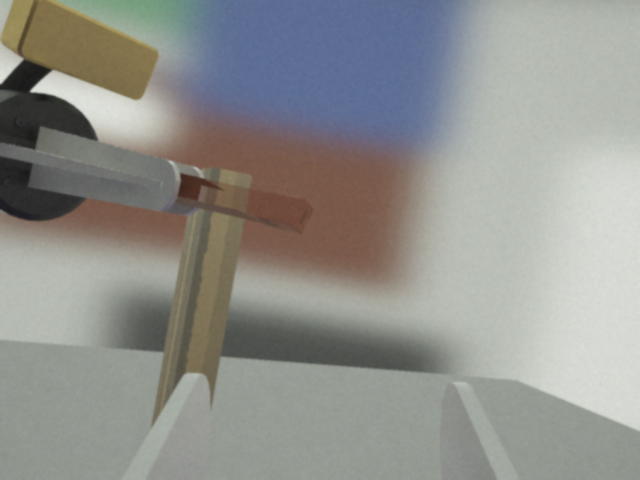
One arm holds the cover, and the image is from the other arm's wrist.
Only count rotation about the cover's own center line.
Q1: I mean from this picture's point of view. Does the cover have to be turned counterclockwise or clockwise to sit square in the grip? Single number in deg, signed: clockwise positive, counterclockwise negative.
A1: -22
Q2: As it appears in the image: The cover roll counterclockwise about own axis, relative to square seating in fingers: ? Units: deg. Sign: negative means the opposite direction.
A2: -22
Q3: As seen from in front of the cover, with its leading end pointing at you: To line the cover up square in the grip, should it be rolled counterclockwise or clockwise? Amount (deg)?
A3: Counterclockwise, 22 deg
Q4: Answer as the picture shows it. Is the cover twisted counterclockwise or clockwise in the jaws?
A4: Clockwise
